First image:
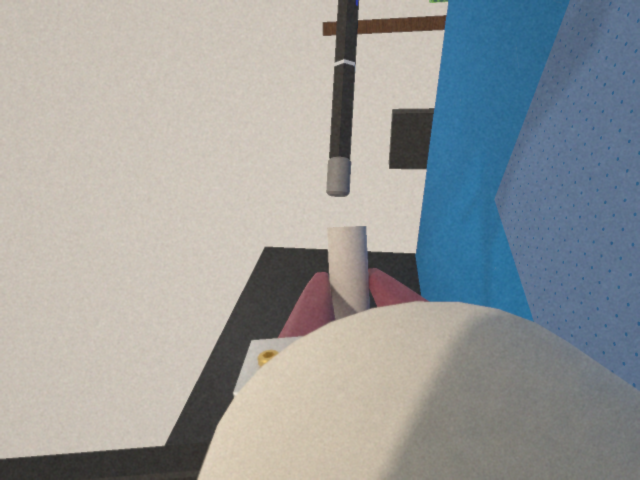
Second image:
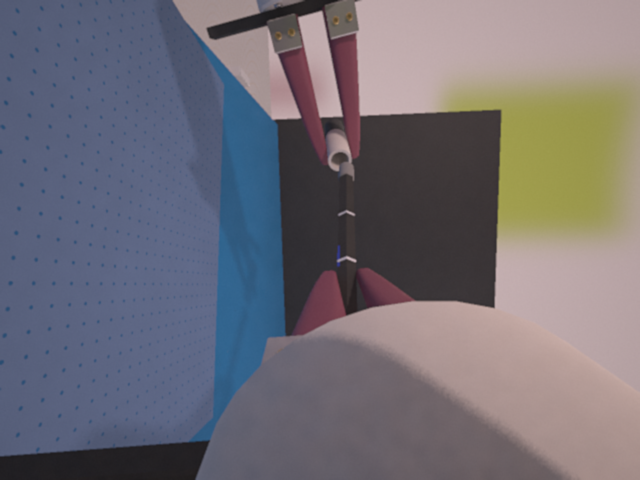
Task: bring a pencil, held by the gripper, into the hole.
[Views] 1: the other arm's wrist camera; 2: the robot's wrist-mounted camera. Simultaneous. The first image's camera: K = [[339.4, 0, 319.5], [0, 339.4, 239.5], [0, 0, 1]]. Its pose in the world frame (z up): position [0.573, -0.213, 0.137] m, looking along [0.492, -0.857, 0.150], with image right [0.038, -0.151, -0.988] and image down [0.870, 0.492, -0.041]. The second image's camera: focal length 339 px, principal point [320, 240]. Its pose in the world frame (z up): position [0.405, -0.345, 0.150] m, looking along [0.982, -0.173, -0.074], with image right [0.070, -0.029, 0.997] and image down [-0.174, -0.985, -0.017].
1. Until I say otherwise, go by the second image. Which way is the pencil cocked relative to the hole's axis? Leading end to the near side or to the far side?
Near side

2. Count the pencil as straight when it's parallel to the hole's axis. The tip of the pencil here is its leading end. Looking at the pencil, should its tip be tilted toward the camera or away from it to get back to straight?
away

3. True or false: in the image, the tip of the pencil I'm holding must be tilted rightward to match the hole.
False

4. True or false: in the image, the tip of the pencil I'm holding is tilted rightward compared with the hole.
True

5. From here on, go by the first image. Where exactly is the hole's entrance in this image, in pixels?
[346, 226]

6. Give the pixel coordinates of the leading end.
[337, 195]

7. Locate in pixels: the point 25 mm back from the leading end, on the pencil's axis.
[341, 132]

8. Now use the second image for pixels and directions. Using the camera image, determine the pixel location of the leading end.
[346, 167]

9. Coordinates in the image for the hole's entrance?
[340, 160]

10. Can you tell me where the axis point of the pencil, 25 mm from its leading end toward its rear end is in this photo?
[346, 189]

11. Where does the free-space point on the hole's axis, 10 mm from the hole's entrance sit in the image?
[341, 166]

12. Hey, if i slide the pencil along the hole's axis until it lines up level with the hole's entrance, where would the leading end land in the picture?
[344, 159]

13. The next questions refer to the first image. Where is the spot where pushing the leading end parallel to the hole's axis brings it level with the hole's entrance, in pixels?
[339, 227]
